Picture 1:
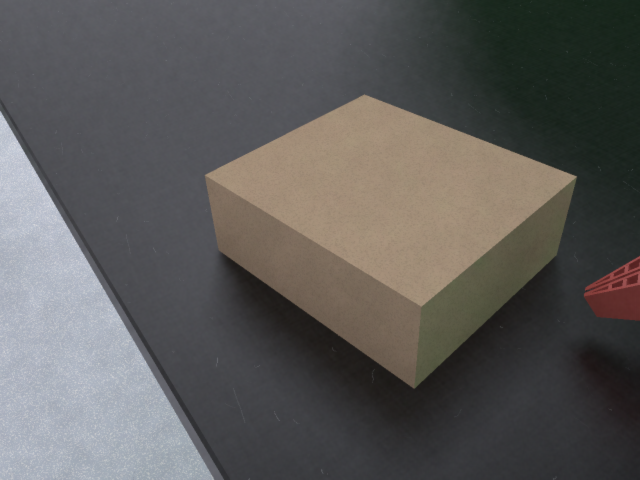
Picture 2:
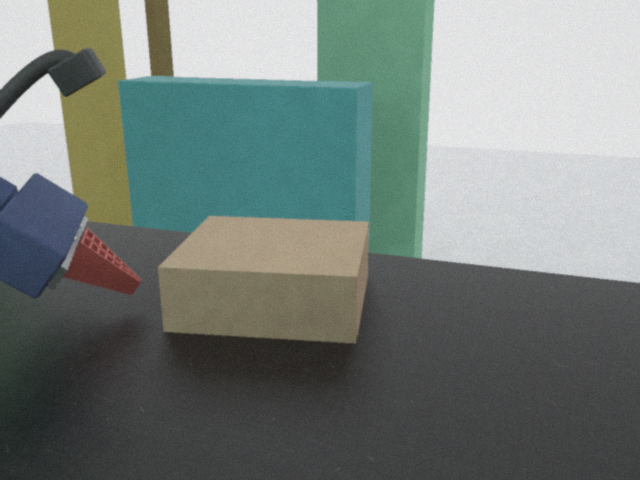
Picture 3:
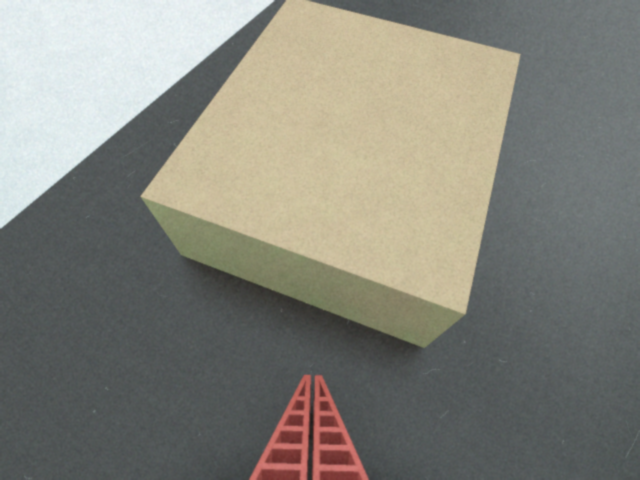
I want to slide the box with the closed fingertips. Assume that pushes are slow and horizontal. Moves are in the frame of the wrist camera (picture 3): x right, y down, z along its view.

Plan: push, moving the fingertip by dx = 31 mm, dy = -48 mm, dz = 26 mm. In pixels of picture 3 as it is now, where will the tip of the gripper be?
(376, 270)

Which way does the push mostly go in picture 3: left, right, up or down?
up

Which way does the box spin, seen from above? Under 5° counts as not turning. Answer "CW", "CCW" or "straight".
CCW

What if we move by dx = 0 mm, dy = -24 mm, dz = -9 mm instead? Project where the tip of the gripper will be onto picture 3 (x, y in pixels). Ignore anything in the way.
(312, 336)

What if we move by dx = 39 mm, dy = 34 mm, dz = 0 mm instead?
(404, 467)
